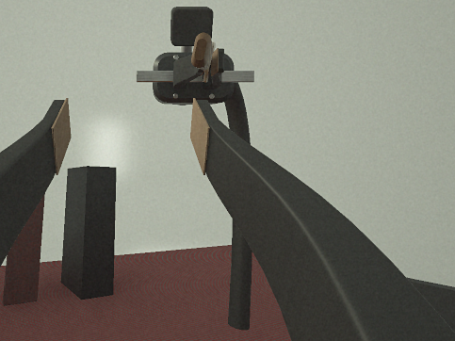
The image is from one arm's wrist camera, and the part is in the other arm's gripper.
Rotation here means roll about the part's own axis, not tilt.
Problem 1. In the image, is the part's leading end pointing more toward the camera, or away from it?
toward

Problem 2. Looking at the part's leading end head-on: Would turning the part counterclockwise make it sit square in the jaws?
yes

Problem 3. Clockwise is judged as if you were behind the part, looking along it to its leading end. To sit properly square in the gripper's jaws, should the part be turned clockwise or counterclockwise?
clockwise

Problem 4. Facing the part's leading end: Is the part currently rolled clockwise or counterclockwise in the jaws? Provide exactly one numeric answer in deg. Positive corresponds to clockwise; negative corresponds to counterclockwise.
11
